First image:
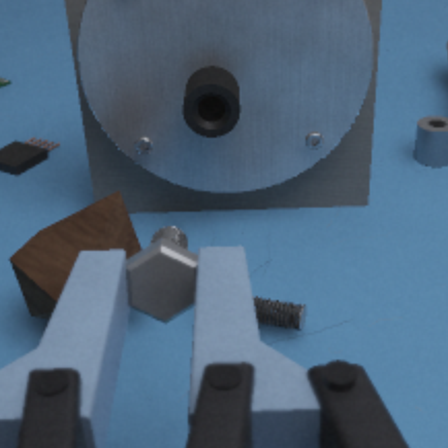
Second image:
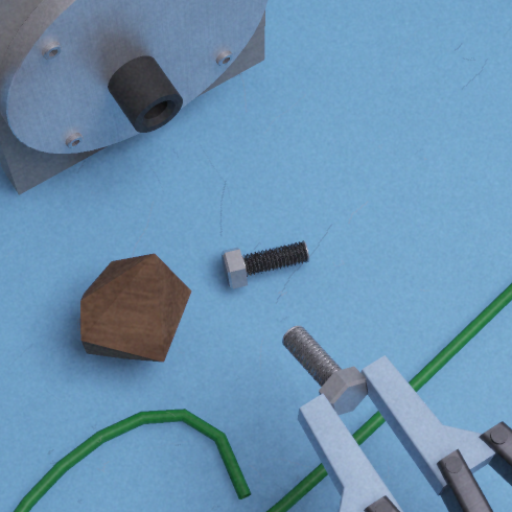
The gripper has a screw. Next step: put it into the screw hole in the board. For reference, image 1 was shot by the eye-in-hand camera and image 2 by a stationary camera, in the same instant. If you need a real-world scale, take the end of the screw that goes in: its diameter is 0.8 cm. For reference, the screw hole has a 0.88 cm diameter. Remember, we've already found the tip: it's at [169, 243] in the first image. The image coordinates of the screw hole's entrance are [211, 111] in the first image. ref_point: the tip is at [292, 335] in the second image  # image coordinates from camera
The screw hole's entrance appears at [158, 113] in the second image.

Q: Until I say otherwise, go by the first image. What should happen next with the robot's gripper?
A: Swing the screw's back end 18° farther from the camera, pivoting on its tip. Shift the screw 7.4 mm right and 5.5 mm farther from the camera. Then slide it straight in.
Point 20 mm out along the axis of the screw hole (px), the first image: [209, 137]
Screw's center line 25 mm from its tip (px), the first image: [163, 280]
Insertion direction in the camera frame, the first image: [-0.02, -0.51, 0.86]
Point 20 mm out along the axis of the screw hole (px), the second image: [191, 161]
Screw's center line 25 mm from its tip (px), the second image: [343, 391]
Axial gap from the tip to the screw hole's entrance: 87.0 mm
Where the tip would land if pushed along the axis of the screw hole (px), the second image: [139, 113]
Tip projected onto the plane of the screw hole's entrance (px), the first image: [189, 92]
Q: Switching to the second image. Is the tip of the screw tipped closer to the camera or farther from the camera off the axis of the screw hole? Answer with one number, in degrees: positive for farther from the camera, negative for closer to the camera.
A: 16
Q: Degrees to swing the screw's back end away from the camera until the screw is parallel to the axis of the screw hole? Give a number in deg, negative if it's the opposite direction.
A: 16
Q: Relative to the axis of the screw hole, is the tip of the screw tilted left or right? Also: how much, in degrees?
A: Left, 7°
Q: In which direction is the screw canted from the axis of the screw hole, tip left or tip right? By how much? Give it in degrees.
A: Left, 7°
